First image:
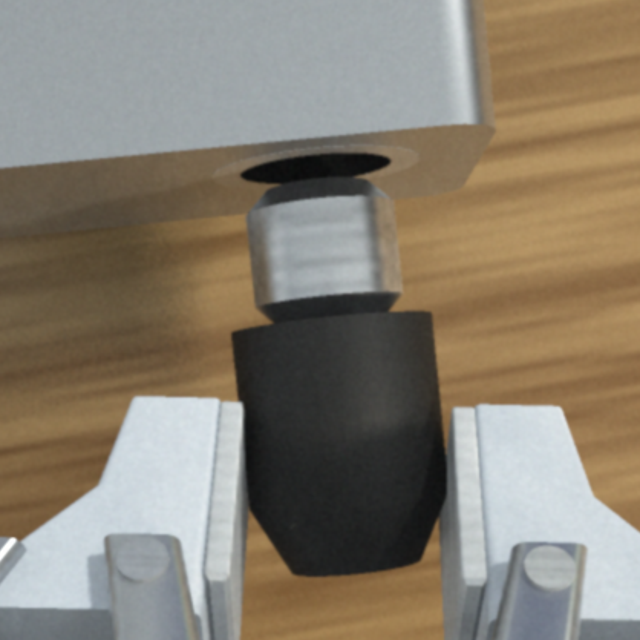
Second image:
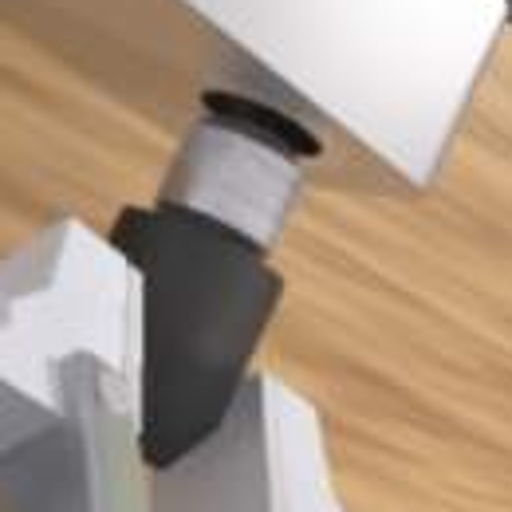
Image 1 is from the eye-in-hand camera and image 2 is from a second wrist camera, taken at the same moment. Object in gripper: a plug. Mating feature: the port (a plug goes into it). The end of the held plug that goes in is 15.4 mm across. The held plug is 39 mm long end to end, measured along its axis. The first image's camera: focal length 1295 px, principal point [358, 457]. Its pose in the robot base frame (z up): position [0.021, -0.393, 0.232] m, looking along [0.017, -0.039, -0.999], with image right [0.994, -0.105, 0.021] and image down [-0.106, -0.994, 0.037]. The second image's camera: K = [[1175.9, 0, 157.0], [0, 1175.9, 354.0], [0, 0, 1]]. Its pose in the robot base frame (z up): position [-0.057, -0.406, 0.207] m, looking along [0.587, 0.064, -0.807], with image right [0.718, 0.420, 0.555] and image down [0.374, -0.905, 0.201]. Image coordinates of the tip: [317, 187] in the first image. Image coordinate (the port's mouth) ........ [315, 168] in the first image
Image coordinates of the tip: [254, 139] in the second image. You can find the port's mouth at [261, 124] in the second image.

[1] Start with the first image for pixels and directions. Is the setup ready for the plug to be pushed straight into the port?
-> Yes. It's lined up and straight, so push it straight in.
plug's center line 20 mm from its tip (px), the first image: [337, 381]
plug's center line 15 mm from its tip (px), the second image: [199, 255]
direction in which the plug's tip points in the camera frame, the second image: [0.42, -0.90, 0.06]
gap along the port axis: 1.9 mm
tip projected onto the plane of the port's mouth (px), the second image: [261, 124]
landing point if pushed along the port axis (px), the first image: [315, 168]
